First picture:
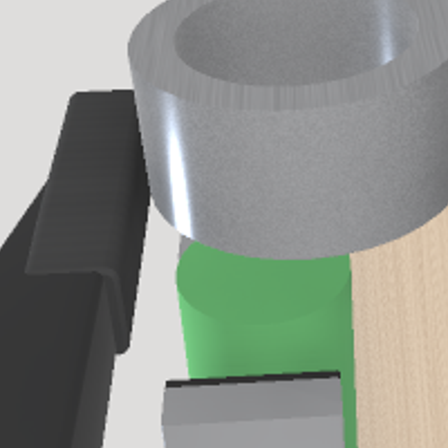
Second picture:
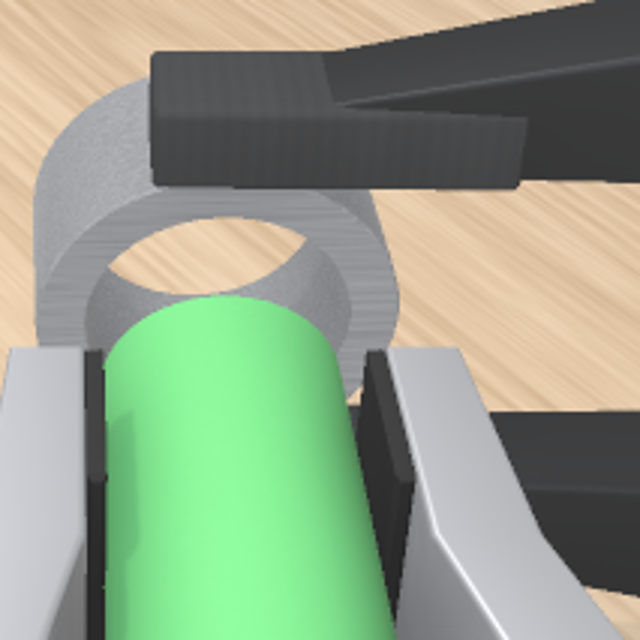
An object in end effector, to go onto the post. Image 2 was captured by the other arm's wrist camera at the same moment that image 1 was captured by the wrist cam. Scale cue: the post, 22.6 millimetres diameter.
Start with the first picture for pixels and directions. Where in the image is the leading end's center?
[308, 168]

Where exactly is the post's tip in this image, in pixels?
[263, 267]

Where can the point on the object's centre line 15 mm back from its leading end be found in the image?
[298, 57]

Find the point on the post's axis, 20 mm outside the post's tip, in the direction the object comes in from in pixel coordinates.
[252, 135]

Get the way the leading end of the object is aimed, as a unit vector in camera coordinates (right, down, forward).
[0.06, 0.86, 0.50]

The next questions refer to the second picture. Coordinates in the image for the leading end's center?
[217, 321]

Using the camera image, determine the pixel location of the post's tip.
[220, 388]

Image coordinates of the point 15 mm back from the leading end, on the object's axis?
[202, 224]

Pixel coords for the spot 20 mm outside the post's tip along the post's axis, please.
[203, 246]

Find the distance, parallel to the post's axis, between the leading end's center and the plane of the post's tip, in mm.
15.9 mm

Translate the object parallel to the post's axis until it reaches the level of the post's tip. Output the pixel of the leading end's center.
[231, 438]

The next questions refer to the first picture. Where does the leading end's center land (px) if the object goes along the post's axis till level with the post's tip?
[314, 271]

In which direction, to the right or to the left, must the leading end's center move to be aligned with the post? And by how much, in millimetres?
Left, 6.5 mm

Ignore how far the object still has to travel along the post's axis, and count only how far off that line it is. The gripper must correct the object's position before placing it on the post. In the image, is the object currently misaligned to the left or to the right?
To the right

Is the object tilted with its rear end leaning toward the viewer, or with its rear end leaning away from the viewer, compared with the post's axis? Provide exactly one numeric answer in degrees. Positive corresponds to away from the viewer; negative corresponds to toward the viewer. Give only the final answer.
+2

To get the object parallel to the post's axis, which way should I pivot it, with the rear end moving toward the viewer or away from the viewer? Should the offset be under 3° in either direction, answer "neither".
neither

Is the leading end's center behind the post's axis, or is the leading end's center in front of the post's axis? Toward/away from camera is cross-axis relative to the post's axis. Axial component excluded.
In front

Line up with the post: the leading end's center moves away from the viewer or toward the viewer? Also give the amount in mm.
Away, 1.6 mm

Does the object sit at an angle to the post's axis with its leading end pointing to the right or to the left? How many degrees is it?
Right, 1°

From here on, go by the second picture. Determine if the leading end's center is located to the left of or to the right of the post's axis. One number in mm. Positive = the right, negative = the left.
+0.5

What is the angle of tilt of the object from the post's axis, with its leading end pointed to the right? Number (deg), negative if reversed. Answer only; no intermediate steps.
+2

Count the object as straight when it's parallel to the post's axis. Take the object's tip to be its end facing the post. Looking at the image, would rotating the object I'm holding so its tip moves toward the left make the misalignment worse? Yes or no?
No
